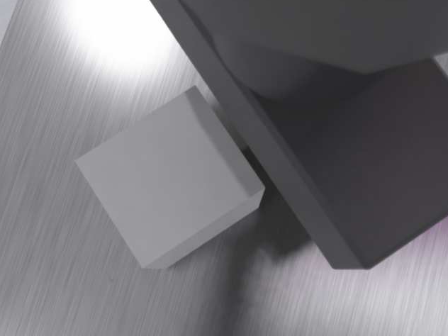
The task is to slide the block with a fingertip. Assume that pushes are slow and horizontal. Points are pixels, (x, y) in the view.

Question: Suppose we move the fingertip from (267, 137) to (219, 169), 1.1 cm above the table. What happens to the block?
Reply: It slides along with almost no turn.
